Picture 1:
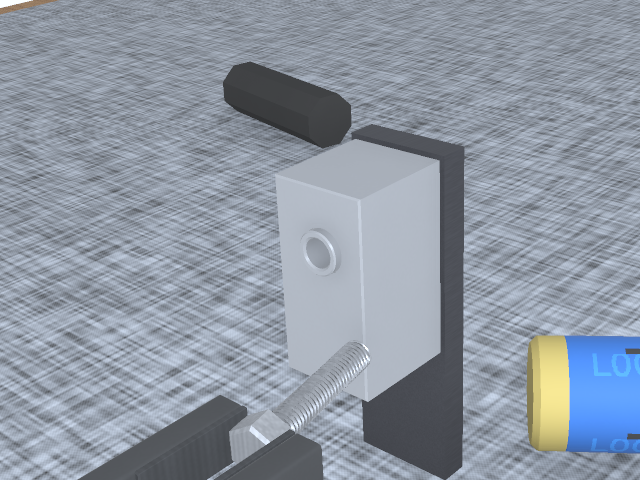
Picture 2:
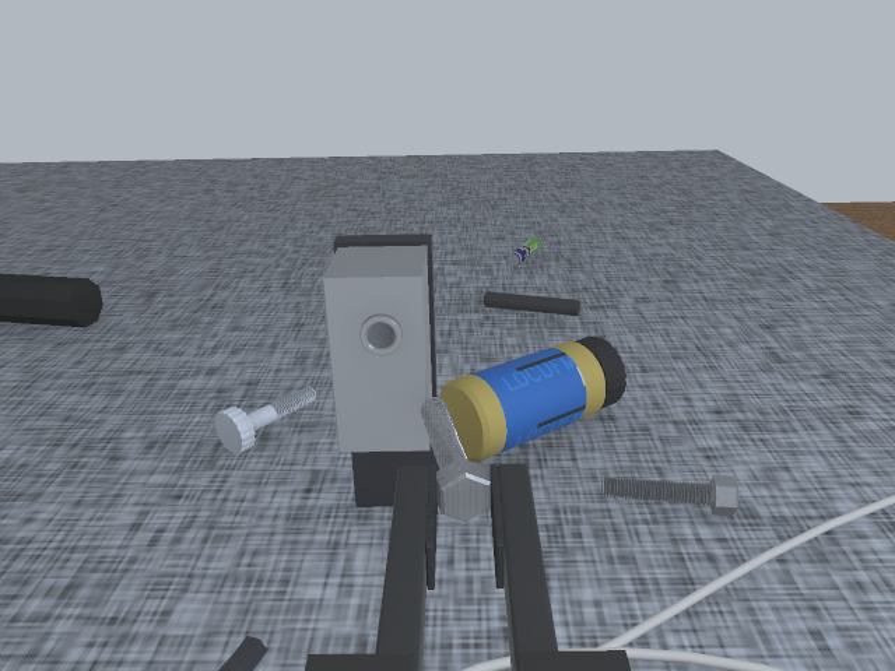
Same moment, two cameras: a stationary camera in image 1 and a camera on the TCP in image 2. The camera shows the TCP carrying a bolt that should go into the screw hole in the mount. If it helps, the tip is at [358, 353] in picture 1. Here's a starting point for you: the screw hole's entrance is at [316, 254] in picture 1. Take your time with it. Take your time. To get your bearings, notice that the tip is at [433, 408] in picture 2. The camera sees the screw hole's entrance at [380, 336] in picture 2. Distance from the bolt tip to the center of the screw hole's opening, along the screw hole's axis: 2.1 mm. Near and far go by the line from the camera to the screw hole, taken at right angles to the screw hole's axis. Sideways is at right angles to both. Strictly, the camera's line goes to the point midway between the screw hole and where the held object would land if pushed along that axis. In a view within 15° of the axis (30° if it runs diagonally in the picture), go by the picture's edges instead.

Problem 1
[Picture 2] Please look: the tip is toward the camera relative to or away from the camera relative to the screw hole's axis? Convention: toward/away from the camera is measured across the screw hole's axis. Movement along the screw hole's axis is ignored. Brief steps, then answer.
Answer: Picture 2: tip at [433, 408], screw hole at [380, 336]
Picture 1: tip at [358, 353], screw hole at [316, 254]
Let g be the gap along the axis, d the offset away from picture 2's camera, and s the offset to the right in picture 2
s ≈ 18.0 mm
In picture 2 it looks 17.2 mm out along the axis: 0.4 g + 0.91 d - 0.09 s = 17.2
In picture 1 it looks 2.3 mm out along the axis: 0.76 g + 0.45 d - 0.46 s = 2.3
Solving: g = 2.3 mm, d = 19.7 mm
Answer: away
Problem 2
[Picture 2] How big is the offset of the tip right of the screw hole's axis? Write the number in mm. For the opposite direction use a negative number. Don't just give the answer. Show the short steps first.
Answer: Tip at [433, 408], screw hole at [380, 336]
Gap along the axis ≈ 2.1 mm
Pushed straight in, it lands at [433, 405]
Its miss has a component of 61.3 px right
Scale that way ≈ 3.4 px/mm
Offset = 61.3 / 3.4 = 18.0 mm
Answer: +18.0
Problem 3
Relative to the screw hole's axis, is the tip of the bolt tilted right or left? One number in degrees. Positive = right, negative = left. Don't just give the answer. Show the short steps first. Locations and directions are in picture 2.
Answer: Tip at [433, 408]
30 mm back along its center line: [452, 461]
If it were straight, that would be at [430, 463]
The difference has a component of 22.1 px right
At about 3.82 px/mm, that's 22.1 / 3.82 = 5.8 mm
Its rear end leans asin(5.8 / 30) = 11° that way, so its tip points left
Answer: -11
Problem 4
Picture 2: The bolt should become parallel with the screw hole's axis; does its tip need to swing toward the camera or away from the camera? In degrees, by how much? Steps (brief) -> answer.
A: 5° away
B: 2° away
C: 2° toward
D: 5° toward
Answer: Tip at [433, 408]
30 mm back along its center line: [452, 461]
If it were straight, that would be at [430, 463]
The difference has a component of 3.4 px toward the camera
At about 3.28 px/mm, that's 3.4 / 3.28 = 1.0 mm
Its rear end leans asin(1.0 / 30) = 2° that way, so its tip points away from the camera
Answer: C
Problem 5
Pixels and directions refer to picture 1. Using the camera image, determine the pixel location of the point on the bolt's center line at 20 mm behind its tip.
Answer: [316, 392]
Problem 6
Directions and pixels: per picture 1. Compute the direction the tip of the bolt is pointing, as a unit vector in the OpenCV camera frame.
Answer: [0.51, -0.38, 0.77]
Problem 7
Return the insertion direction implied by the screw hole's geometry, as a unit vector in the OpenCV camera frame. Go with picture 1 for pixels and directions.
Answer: [0.67, -0.34, 0.66]
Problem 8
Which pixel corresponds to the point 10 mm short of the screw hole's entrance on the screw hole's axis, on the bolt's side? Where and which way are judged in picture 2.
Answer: [377, 350]
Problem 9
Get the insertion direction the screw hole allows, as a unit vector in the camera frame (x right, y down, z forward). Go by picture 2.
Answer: [0.00, -0.40, 0.92]
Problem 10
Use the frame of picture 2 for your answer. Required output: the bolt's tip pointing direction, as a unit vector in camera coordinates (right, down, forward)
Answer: [-0.19, -0.38, 0.90]
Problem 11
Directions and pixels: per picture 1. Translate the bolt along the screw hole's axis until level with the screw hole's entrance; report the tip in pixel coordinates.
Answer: [363, 350]
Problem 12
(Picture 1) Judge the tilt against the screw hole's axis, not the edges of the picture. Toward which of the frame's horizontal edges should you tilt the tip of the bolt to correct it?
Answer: Toward the bottom edge
